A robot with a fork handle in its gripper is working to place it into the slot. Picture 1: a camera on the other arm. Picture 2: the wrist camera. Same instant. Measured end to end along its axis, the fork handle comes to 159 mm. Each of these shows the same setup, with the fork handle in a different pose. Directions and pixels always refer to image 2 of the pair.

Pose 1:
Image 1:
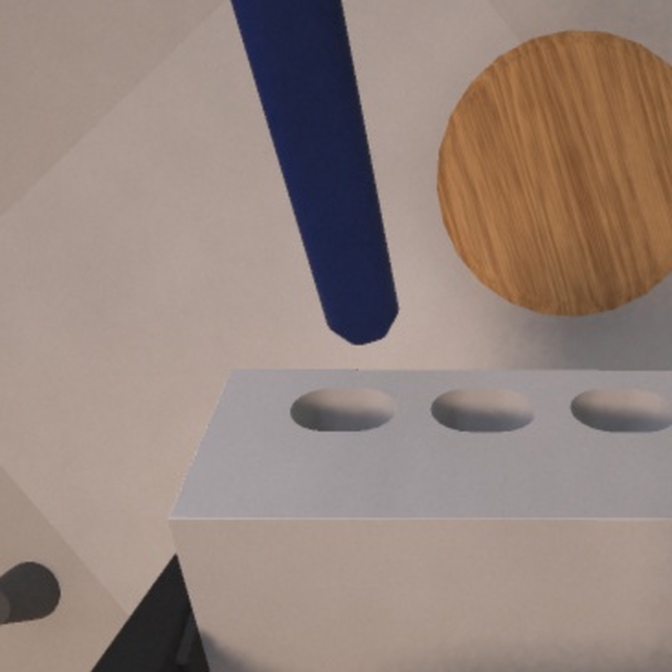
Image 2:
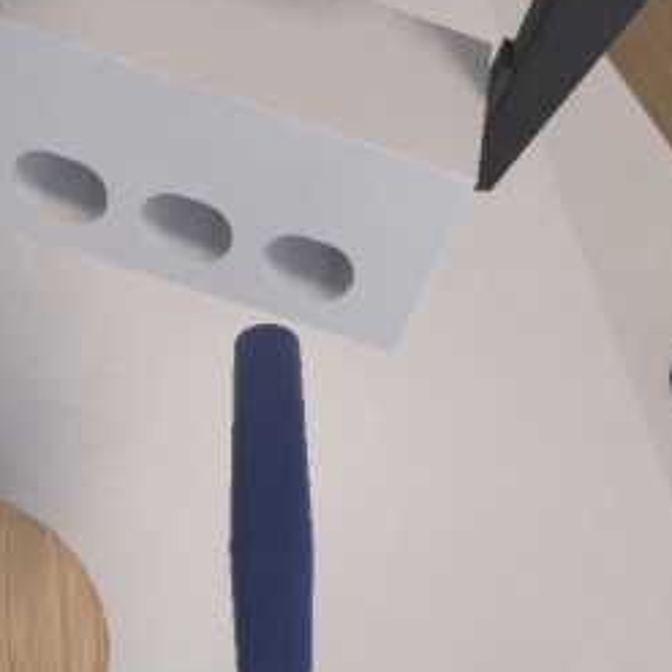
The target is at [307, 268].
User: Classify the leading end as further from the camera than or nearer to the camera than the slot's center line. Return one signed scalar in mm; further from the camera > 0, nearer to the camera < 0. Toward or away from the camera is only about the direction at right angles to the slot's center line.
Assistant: 9.6
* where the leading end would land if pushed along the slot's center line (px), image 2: [274, 305]
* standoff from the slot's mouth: 7.6 mm

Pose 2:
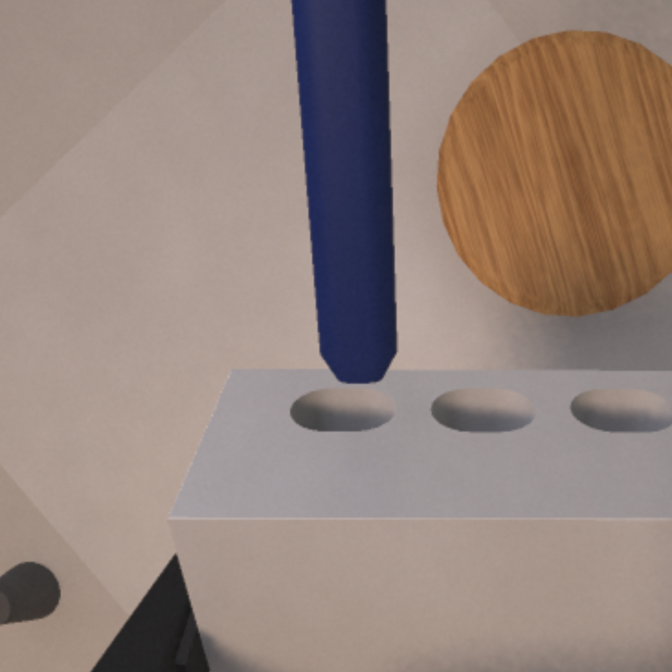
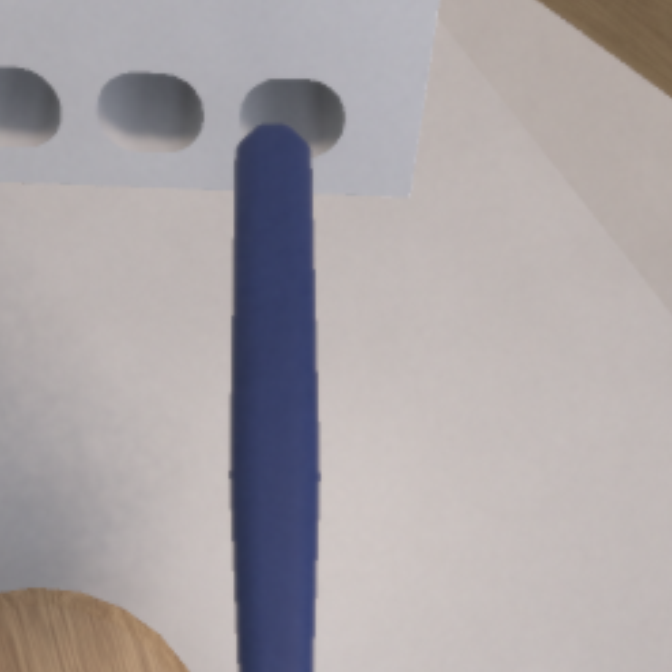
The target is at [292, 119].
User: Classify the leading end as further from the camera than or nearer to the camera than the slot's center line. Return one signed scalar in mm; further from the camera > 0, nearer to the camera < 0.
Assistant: -0.3
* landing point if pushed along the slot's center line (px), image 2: [273, 118]
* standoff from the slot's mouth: 5.4 mm

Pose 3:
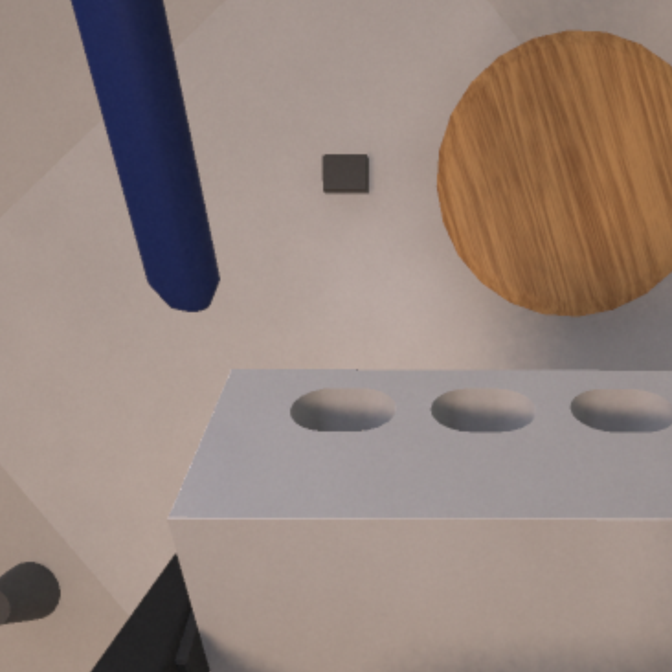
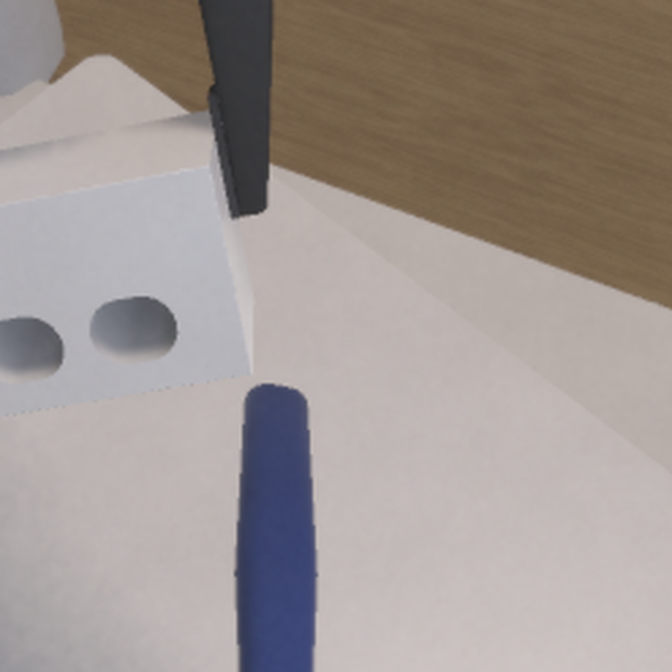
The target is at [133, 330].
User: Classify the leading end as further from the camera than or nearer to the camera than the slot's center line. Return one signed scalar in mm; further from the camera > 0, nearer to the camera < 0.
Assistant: 4.2
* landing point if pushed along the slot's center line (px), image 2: [275, 369]
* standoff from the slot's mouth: 11.4 mm

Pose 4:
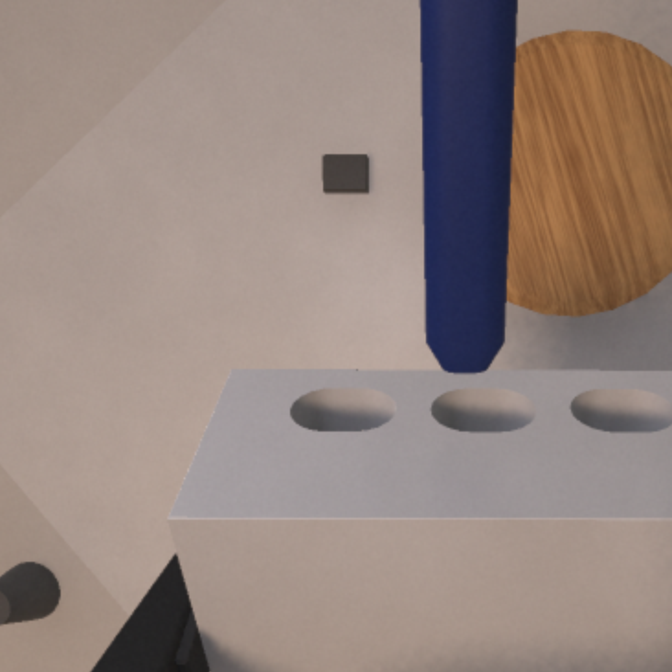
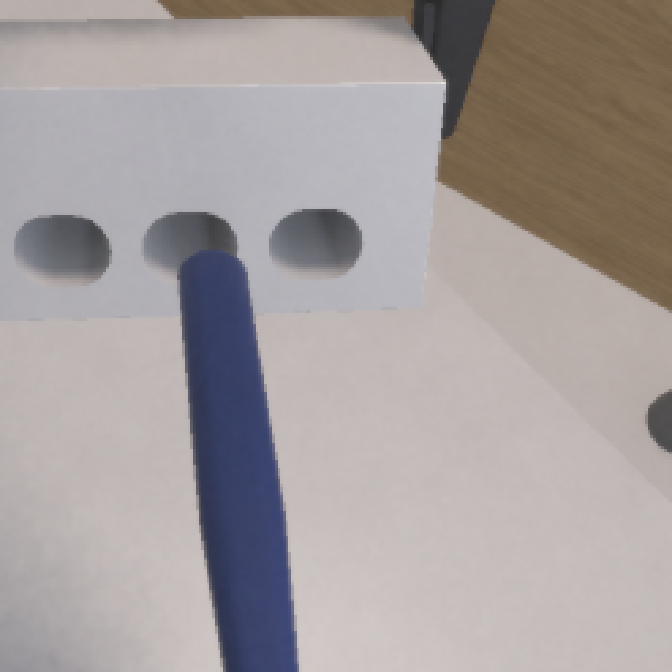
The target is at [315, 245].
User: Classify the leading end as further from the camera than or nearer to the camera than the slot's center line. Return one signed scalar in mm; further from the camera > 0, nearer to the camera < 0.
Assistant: -4.8
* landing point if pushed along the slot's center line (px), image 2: [207, 242]
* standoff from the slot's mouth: 7.7 mm

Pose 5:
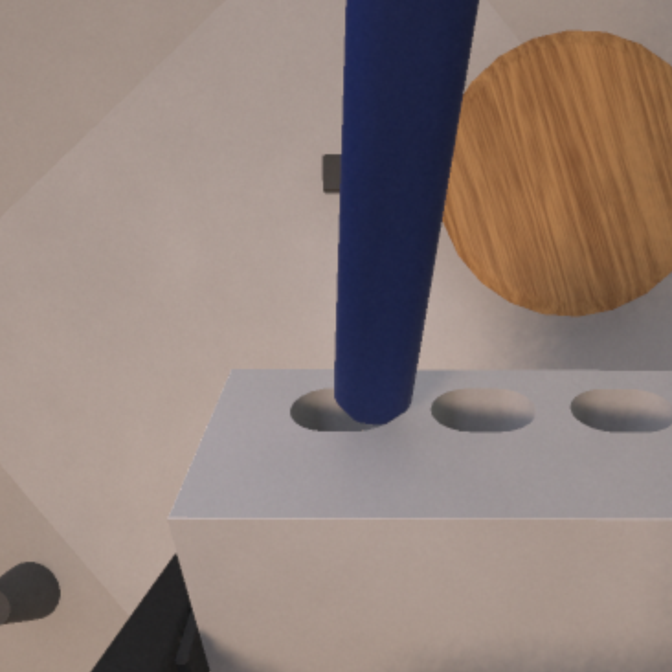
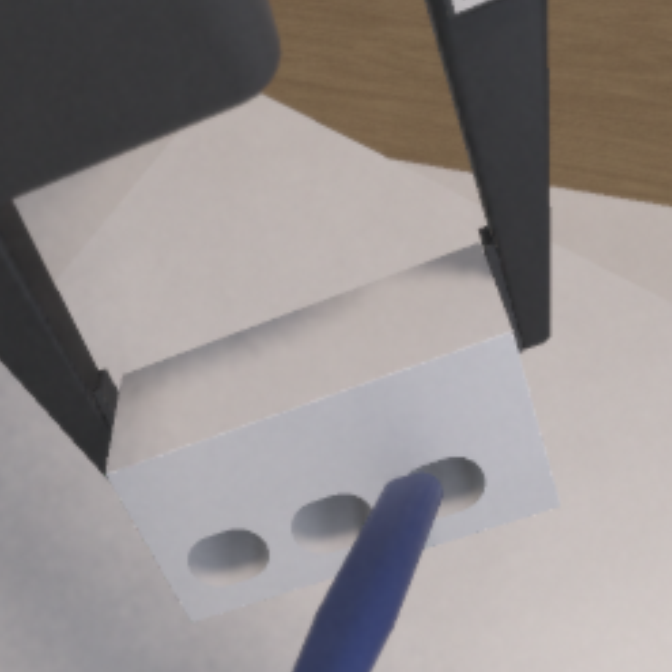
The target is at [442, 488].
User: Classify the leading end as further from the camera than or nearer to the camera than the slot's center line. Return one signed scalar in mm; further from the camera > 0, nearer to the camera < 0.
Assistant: -2.0
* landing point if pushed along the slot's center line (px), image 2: [414, 485]
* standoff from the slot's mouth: 1.2 mm
